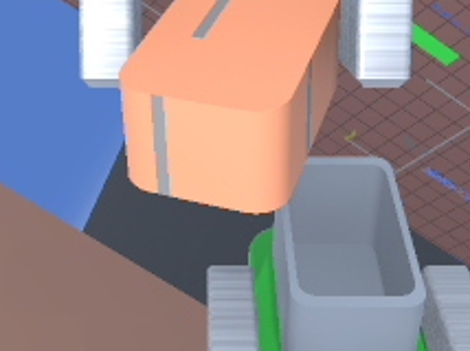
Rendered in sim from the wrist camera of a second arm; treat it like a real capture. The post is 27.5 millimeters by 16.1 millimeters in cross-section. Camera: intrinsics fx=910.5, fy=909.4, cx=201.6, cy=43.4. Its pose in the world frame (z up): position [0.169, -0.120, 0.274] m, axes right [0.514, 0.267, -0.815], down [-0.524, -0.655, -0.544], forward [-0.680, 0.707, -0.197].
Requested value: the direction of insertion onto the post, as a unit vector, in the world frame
[-0.81, -0.18, -0.57]
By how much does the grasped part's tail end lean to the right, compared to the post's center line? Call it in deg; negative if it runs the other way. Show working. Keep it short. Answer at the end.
Leading end at x=239, y=125
10 mm back along its center line: x=237, y=57
If it were straight, that would be at x=240, y=58
The difference has a component of 3.1 px to the left
At about 8.35 px/mm, that's 3.1 / 8.35 = 0.4 mm
Its tail end leans asin(0.4 / 10) = 2° that way, so its leading end points to the right
So: -2
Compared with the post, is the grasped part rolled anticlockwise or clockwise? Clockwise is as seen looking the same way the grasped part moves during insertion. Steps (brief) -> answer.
Across its leading end, its midline runs from x=166, y=111 to x=315, y=139
Matched to the post, that would run from x=161, y=127 to x=317, y=123
So it's rolled about 20° clockwise
So: Clockwise
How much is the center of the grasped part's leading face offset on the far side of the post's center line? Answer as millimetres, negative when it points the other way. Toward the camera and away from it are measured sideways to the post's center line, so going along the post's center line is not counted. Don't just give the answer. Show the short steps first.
Leading end at x=239, y=125, post at x=345, y=224
Gap along the axis ≈ 13.2 mm
Pushed straight on, it lands at x=237, y=204
Its miss has a component of 10.2 px further from the camera
Scale that way ≈ 5.23 px/mm
Offset = 10.2 / 5.23 = 2.0 mm
So: 2.0
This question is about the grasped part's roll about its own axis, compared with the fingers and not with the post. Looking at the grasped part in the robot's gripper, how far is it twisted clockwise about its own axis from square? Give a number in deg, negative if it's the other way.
20
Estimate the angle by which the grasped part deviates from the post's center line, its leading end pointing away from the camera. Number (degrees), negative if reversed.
-1
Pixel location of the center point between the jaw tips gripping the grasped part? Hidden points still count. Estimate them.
x=242, y=77
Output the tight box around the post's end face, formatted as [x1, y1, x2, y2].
[275, 156, 429, 306]
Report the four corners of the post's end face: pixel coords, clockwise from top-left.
x=275, y=156, x=389, y=156, x=429, y=306, x=292, y=306
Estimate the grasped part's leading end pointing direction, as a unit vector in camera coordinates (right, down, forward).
[0.04, 0.85, 0.52]
